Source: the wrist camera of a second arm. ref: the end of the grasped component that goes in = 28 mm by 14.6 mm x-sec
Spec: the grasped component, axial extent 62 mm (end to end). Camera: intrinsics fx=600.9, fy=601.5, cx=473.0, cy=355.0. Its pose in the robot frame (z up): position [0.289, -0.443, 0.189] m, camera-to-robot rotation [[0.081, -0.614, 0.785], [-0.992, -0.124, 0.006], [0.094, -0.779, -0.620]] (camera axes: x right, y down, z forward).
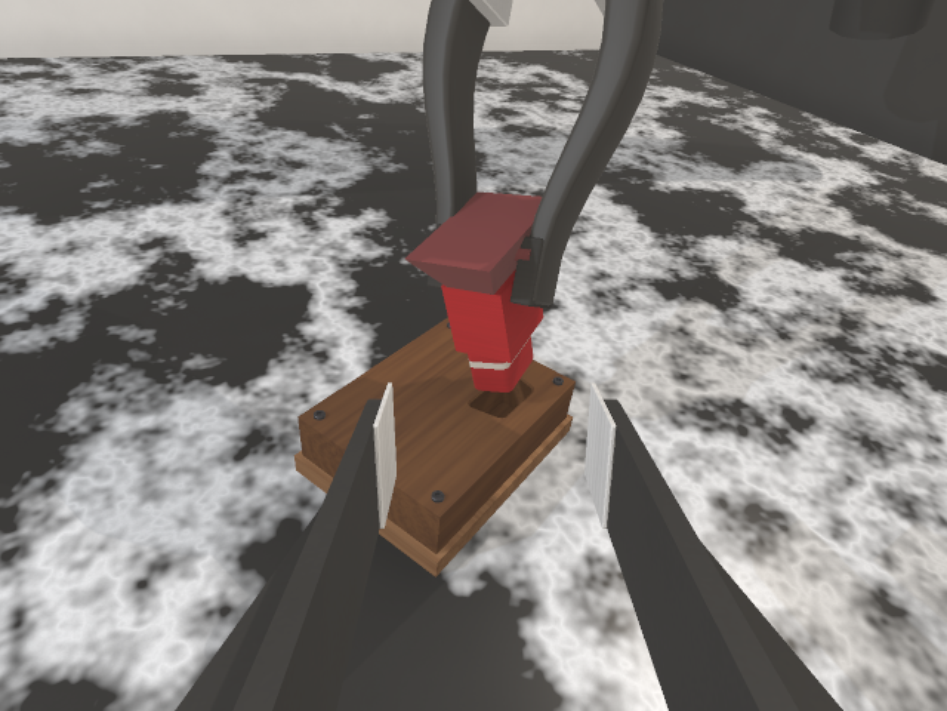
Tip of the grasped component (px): [506, 371]
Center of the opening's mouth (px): [503, 394]
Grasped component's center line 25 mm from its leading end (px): [498, 319]
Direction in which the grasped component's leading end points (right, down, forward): [0.16, 0.77, 0.62]
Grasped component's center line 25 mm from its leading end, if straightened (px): [515, 319]
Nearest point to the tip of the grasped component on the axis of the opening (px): [507, 374]
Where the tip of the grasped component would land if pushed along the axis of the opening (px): [503, 391]
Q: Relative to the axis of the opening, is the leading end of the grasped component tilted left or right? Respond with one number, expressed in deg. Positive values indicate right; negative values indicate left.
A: 14
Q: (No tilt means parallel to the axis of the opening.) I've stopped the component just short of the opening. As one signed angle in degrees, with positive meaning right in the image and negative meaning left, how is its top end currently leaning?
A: -14°
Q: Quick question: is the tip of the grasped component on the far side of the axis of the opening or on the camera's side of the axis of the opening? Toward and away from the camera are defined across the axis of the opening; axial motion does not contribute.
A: Far side
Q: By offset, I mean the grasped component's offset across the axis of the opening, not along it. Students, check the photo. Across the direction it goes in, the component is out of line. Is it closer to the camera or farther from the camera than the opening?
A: Farther
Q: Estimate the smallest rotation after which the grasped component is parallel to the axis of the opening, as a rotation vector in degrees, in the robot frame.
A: [14, 1, 0]
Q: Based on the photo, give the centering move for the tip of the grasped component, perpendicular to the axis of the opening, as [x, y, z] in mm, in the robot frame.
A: [-2.0, -0.4, 0.0]
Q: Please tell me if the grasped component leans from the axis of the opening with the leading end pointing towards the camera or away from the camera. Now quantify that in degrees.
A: 2° away
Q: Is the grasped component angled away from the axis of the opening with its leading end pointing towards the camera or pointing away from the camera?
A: Away
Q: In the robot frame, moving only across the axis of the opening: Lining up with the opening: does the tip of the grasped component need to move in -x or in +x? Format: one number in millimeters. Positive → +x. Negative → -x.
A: -2
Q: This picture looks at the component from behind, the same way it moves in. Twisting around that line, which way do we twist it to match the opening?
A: Clockwise.
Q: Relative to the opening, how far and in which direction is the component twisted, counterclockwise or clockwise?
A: It's twisted 8° counterclockwise.
